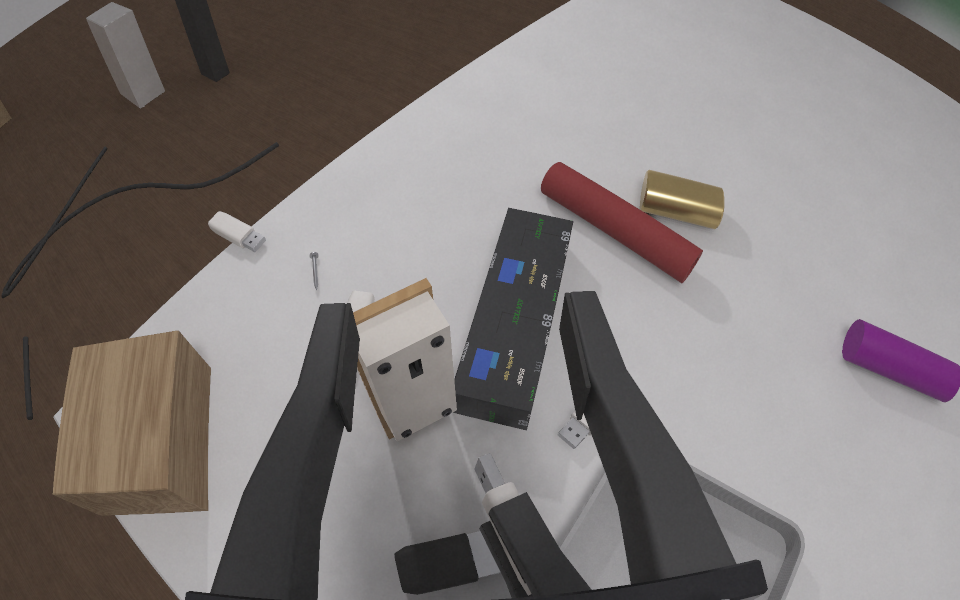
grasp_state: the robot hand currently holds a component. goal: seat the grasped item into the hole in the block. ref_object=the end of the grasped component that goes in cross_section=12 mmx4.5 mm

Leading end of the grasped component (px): [482, 460]
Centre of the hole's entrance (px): [416, 369]
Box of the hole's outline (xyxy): [408, 358, 423, 379]
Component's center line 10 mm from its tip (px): [494, 486]
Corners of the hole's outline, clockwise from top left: [408, 364], [420, 358], [423, 373], [411, 379]
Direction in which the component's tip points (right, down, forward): [-0.41, -0.76, 0.50]
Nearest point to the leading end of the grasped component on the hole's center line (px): [473, 464]
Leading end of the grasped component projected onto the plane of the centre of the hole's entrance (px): [423, 365]
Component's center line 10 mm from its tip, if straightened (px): [497, 485]
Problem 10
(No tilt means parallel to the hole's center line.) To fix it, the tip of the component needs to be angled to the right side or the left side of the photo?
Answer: It needs to be angled to the left side.
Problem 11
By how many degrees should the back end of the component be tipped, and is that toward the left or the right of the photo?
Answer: 7°, toward the right.
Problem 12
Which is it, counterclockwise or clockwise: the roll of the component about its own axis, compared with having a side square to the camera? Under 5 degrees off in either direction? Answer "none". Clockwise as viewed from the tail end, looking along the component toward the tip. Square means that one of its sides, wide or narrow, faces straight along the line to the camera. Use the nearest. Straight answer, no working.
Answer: Clockwise
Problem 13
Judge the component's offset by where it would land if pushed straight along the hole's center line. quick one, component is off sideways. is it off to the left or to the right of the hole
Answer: to the right
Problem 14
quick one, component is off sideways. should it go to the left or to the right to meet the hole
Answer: to the left
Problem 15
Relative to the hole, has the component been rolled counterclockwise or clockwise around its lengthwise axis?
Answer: Clockwise
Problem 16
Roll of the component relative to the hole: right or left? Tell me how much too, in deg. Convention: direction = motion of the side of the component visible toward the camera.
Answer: 8 degrees right
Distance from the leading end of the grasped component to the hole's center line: 3 mm
